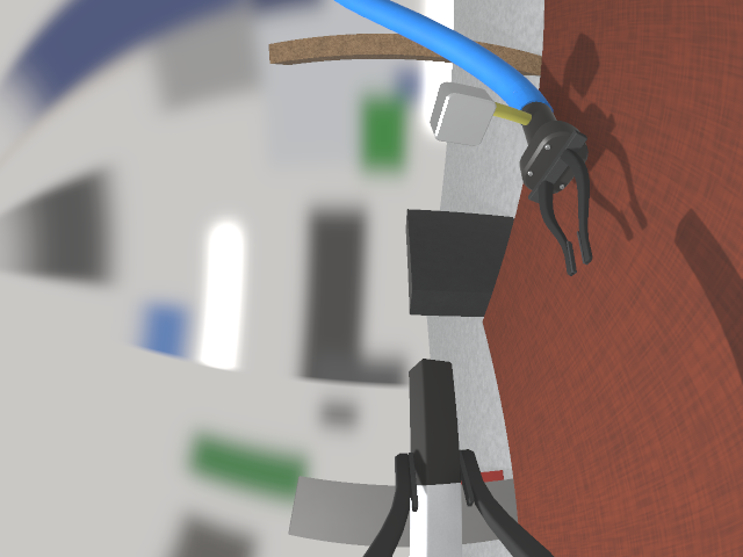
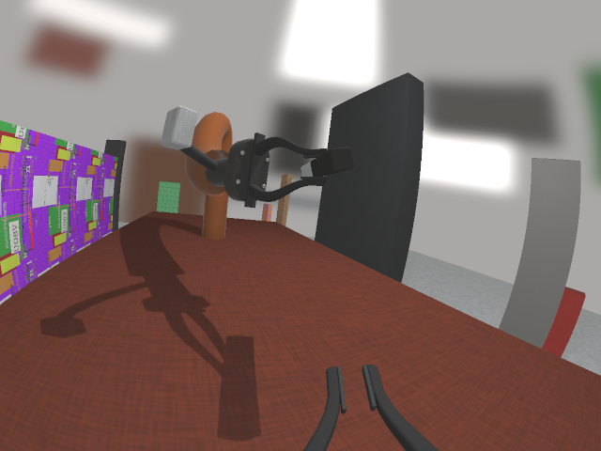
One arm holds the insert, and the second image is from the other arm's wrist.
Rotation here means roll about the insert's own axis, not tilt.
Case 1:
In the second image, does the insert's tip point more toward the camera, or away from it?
Toward

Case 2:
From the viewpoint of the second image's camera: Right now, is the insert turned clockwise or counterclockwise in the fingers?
Counterclockwise
